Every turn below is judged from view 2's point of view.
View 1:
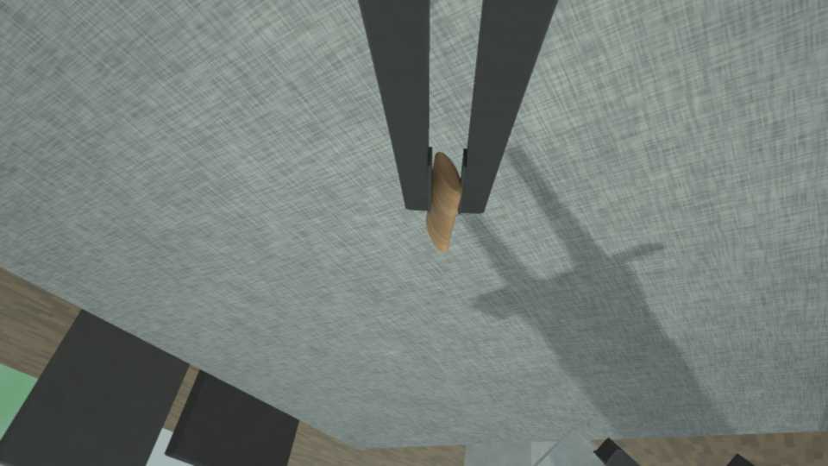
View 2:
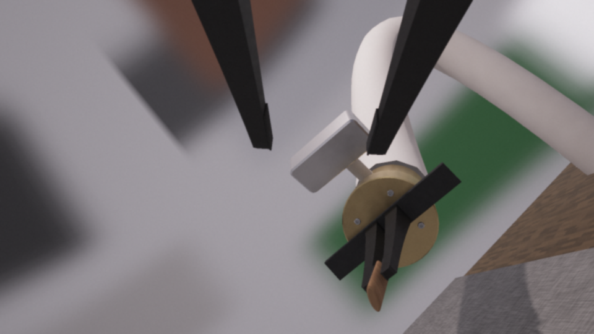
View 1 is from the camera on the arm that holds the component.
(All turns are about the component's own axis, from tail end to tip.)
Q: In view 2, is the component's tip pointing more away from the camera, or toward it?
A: toward
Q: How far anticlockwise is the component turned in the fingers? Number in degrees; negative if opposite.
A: -23
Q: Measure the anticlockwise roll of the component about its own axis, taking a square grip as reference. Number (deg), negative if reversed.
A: -23
